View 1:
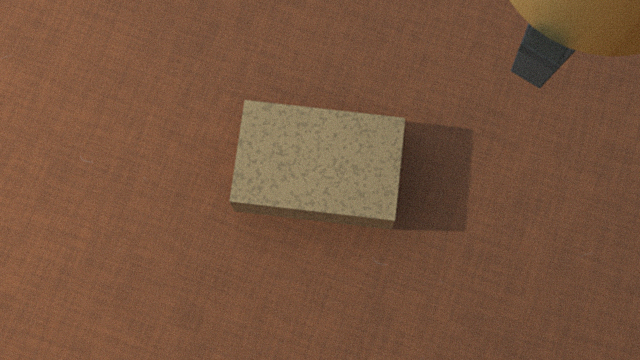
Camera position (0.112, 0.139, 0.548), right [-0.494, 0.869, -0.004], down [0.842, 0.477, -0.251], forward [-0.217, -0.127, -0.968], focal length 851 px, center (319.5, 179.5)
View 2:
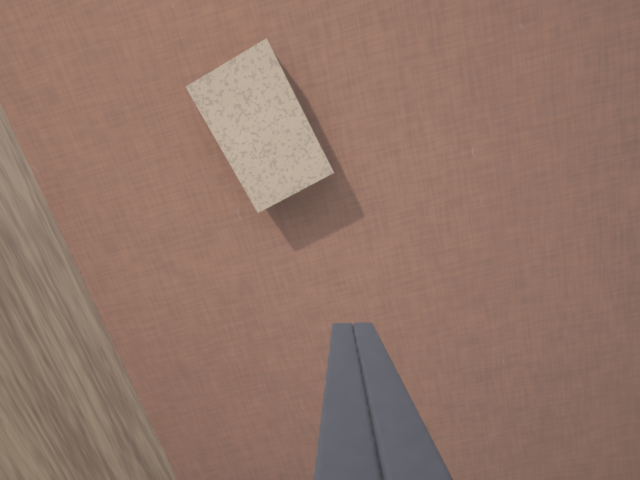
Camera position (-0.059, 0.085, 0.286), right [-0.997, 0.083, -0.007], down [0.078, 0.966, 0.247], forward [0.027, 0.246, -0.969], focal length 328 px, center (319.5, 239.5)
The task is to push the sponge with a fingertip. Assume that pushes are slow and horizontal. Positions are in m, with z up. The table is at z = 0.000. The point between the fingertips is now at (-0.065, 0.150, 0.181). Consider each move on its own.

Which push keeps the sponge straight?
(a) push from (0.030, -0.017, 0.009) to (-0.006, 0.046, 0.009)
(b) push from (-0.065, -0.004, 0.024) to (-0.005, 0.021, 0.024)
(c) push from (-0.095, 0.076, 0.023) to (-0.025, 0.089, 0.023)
(a)

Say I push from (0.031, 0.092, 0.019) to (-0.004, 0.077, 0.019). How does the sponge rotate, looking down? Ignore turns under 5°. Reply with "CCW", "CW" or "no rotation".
CCW

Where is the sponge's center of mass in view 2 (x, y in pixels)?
(265, 132)

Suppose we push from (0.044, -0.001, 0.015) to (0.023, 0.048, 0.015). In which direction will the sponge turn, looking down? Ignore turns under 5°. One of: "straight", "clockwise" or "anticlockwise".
anticlockwise

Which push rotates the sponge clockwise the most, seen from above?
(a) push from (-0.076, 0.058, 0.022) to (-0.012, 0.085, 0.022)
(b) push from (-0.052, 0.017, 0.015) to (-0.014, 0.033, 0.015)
(a)

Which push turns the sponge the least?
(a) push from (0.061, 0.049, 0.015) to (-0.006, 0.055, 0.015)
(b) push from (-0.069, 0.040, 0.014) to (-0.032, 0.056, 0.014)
(b)
